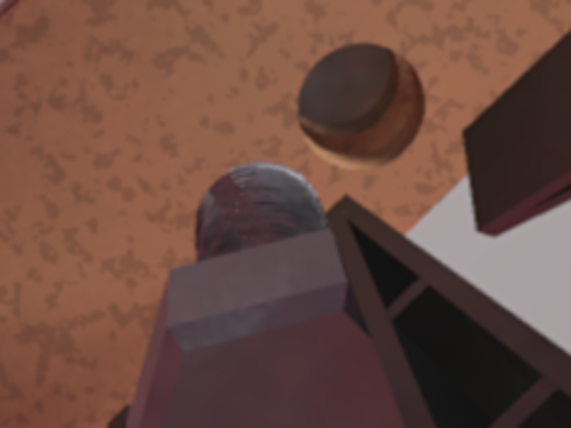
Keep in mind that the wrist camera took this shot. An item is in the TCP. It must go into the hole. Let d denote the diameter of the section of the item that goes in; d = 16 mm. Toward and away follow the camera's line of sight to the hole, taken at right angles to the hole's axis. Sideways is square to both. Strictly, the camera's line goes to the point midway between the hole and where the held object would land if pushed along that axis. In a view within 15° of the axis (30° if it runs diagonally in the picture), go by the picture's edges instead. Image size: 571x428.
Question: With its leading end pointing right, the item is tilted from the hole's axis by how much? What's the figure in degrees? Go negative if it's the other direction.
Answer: 2
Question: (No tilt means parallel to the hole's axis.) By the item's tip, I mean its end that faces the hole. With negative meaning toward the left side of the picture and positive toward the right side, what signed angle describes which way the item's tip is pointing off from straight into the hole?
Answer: +2°
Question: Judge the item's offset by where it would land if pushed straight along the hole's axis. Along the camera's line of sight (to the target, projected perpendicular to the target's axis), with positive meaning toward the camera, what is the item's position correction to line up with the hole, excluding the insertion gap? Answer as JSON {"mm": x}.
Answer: {"mm": 3.2}
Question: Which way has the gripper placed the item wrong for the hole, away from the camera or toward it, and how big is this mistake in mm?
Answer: Away from the camera, 3.2 mm.
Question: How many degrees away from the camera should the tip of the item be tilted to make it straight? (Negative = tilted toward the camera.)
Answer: -2°
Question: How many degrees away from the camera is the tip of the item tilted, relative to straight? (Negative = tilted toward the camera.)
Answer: 2°
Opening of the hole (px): (361, 106)
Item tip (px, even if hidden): (260, 223)
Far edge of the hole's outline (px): (389, 162)
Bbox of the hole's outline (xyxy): [297, 43, 425, 169]
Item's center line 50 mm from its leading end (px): (290, 413)
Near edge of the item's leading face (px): (233, 171)
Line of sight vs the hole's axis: 17 deg
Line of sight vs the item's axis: 18 deg
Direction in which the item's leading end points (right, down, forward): [-0.02, -0.15, 0.99]
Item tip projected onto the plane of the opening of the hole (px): (249, 190)
